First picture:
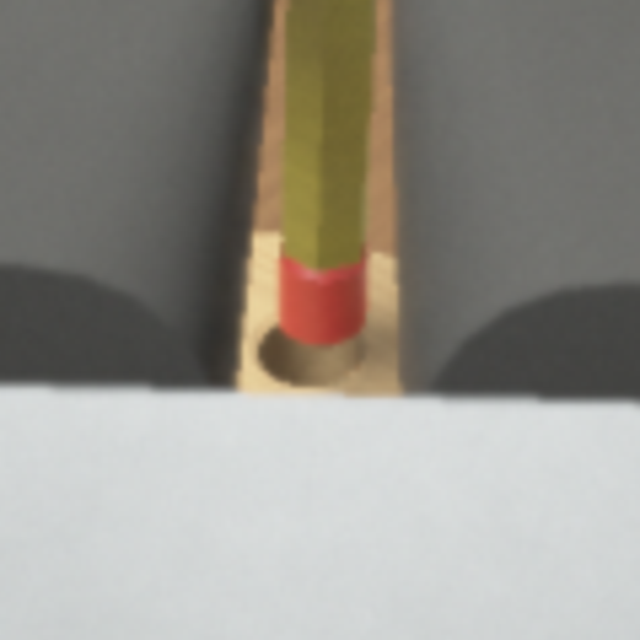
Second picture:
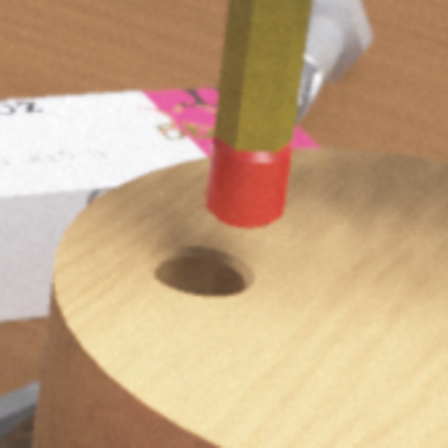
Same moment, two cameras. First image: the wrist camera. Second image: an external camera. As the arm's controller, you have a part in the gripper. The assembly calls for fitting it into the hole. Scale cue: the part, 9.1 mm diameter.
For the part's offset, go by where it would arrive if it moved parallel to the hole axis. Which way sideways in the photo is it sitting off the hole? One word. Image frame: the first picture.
right
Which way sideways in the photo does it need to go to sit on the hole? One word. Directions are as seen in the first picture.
left
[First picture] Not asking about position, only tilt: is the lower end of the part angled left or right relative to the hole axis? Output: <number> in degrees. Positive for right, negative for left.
0
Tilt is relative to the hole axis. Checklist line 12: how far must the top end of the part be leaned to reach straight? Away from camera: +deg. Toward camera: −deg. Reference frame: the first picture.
-2°
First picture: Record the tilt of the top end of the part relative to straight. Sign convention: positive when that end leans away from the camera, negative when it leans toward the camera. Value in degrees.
2°
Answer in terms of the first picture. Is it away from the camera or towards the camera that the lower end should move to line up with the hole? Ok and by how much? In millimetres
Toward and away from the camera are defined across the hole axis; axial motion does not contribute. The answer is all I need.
4.2 mm away
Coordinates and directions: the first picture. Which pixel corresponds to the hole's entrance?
[308, 344]
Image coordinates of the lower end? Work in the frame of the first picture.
[321, 322]
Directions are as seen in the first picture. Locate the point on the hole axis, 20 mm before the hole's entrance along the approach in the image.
[314, 191]
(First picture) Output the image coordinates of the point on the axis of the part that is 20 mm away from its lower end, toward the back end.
[327, 156]
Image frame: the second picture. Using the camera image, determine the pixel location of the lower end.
[243, 214]
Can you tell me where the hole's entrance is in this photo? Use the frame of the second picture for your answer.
[201, 271]
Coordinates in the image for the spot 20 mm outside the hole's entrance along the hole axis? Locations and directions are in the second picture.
[226, 110]
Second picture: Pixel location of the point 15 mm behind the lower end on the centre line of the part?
[258, 93]
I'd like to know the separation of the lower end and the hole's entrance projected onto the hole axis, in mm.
6.8
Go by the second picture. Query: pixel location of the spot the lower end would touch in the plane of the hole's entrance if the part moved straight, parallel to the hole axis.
[234, 267]
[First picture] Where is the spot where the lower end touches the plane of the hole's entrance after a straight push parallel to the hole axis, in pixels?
[319, 373]
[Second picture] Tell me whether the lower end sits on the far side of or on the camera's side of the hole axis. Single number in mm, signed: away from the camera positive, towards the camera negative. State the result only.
+2.4
